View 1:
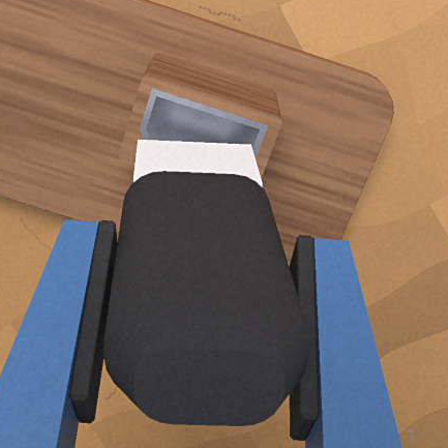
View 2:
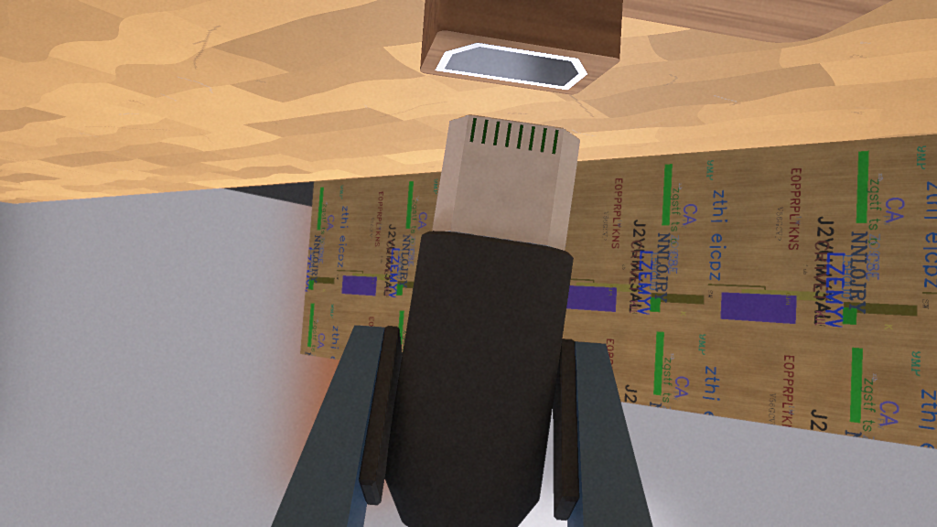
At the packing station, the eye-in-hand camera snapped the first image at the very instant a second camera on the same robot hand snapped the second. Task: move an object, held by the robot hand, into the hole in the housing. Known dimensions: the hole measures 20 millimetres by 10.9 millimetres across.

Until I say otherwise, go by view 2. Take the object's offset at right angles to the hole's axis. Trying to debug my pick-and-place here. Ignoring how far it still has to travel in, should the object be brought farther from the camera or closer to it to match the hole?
Farther
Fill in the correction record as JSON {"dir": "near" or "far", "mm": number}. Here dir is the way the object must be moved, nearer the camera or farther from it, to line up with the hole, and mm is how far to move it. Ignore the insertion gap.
{"dir": "far", "mm": 2}
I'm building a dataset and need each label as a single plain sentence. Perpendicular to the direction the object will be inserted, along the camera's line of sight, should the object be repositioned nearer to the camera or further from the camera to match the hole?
It should be repositioned further from the camera.
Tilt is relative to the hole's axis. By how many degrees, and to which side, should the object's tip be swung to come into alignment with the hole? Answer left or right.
5 degrees, left
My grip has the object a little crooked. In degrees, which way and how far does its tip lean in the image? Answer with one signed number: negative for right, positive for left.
-5°
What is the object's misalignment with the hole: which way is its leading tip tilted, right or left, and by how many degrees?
Right, 5 degrees
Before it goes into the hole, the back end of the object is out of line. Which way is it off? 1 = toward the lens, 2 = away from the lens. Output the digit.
1
